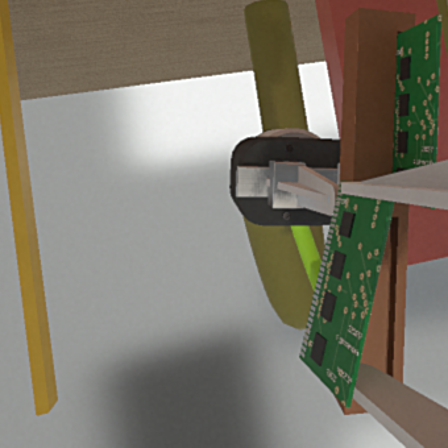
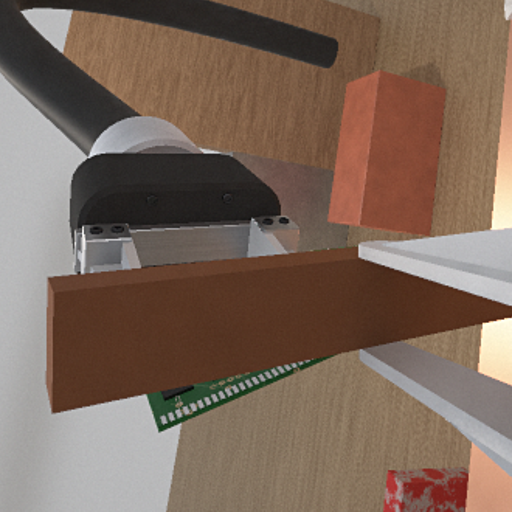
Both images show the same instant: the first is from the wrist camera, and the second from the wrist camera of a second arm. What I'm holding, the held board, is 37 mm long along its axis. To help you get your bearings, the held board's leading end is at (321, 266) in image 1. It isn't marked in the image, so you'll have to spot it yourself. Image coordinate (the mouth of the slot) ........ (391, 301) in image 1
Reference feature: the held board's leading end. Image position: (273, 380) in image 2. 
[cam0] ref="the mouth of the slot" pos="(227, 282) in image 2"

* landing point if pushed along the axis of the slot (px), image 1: (318, 262)
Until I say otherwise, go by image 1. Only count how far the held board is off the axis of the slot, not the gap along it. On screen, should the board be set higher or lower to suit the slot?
lower
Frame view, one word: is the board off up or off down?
up
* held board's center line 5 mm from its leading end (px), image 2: (266, 372)
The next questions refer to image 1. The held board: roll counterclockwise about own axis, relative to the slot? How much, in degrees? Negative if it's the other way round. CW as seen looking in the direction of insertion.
-13
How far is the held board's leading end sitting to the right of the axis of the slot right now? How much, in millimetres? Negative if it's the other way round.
-29.9
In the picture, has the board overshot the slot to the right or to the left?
It has overshot to the left.
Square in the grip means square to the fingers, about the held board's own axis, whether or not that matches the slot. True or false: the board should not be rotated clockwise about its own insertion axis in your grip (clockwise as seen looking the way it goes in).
True
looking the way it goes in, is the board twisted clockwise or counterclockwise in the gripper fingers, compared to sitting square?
clockwise
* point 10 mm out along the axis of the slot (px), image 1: (402, 310)
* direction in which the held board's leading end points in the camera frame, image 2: [0.46, 0.12, -0.88]
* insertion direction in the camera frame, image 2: [0.50, -0.04, -0.86]
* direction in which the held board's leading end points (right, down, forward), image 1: [-0.38, 0.04, 0.92]
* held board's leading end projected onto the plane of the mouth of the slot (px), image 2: (281, 387)
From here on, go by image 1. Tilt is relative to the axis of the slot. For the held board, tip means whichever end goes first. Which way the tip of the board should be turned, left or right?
It should be turned to the right.
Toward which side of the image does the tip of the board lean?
Left
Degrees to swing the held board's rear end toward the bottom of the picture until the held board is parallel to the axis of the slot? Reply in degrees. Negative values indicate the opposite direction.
2
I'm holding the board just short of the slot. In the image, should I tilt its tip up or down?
Up
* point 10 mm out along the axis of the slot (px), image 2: (214, 275)
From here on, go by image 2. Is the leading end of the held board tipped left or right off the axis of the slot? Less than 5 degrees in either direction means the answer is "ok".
ok
